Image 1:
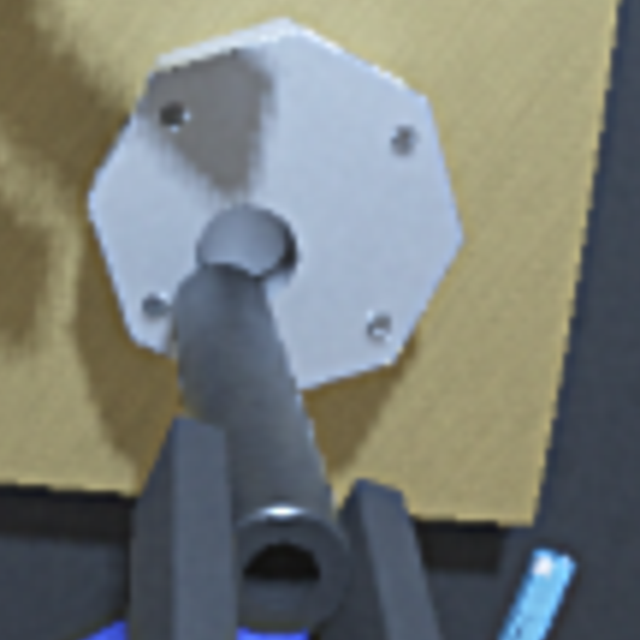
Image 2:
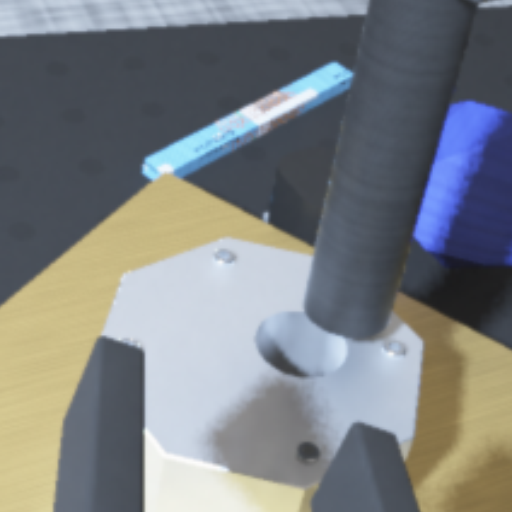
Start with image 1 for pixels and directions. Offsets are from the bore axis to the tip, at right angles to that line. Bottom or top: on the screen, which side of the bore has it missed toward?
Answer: bottom
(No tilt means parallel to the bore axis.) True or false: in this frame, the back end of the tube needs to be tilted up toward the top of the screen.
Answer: True
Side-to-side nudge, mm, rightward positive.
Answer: 5.3 mm
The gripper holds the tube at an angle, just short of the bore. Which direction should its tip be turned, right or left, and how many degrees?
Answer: Right, 3 degrees
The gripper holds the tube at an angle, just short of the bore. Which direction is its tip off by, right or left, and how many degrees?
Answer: Left, 3 degrees
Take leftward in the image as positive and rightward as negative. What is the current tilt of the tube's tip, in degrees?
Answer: 3°
